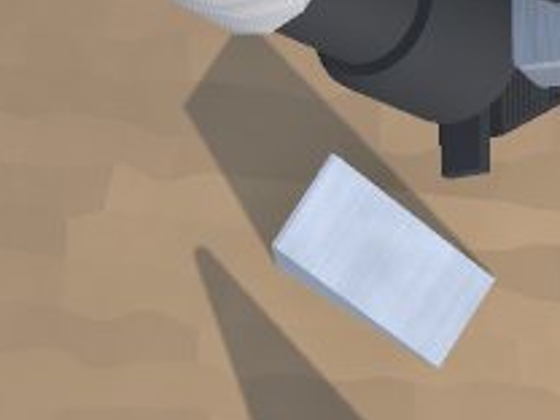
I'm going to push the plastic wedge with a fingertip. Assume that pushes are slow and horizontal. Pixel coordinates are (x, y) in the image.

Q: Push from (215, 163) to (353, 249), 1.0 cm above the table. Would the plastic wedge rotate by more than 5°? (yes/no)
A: no
